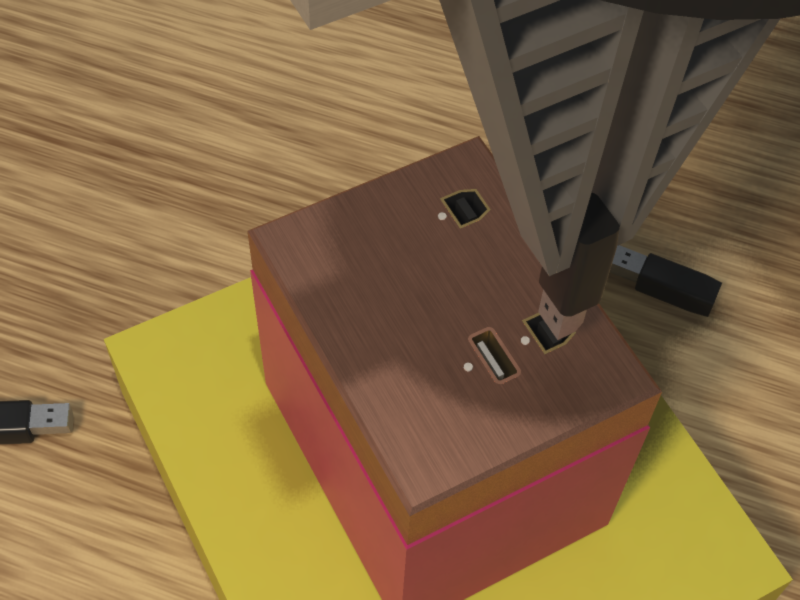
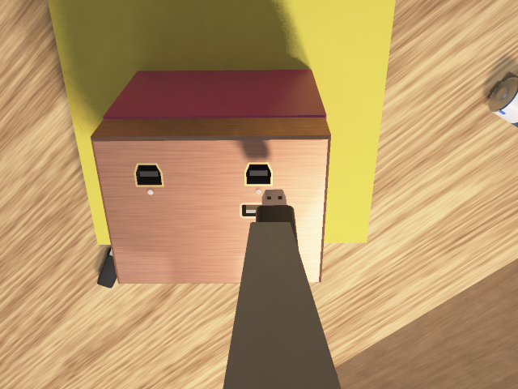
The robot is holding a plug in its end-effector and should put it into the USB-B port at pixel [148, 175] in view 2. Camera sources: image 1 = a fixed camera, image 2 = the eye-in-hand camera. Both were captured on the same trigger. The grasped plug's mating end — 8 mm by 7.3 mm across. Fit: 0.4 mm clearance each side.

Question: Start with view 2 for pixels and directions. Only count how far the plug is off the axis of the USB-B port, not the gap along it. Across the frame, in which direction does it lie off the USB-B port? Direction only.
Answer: right

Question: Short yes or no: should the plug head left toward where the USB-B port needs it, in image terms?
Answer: Yes
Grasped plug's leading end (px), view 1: (562, 319)
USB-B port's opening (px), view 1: (466, 206)
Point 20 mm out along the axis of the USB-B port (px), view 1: (472, 155)
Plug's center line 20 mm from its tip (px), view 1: (574, 269)
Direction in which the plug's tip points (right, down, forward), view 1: [-0.02, 0.53, 0.85]
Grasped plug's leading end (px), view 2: (273, 198)
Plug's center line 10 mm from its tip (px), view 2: (274, 214)
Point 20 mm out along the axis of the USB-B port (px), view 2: (136, 204)
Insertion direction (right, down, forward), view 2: [0.00, -0.50, 0.87]
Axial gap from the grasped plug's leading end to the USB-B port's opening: 13 mm
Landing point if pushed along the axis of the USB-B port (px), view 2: (272, 179)
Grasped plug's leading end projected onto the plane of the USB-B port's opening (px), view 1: (554, 350)
